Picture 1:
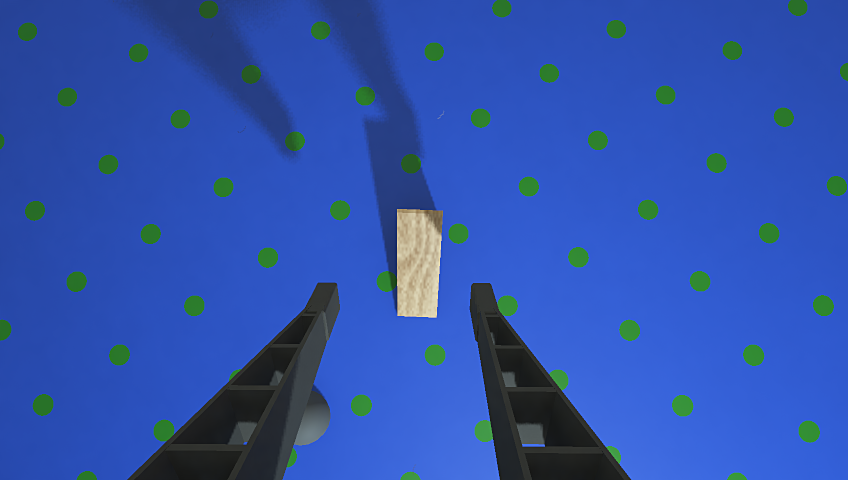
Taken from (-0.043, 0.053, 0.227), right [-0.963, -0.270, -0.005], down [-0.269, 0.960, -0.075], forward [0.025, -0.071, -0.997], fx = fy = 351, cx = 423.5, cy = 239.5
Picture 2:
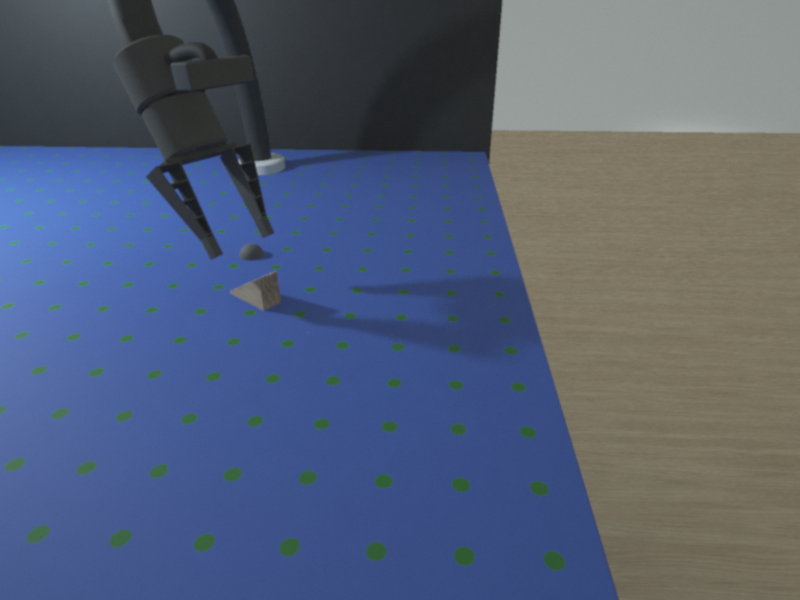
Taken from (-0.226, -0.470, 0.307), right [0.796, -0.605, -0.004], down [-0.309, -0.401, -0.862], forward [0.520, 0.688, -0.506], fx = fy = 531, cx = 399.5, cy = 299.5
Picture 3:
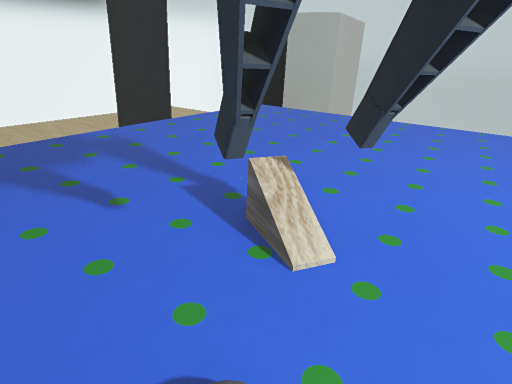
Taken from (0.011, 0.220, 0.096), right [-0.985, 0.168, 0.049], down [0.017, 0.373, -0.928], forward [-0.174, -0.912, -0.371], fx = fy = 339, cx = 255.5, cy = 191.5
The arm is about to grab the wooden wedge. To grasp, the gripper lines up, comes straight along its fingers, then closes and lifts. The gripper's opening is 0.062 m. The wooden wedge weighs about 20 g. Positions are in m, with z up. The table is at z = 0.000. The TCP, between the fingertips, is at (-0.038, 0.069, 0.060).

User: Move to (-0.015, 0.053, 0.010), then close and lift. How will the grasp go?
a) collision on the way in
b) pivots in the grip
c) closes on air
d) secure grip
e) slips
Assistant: a

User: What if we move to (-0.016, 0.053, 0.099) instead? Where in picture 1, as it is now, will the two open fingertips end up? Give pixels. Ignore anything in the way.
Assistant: (267, 245) and (437, 246)

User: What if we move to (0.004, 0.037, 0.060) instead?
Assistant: (276, 208) and (405, 209)

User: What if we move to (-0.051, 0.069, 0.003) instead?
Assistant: (382, 294) and (480, 294)

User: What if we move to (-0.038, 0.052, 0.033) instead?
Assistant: (360, 261) and (472, 262)
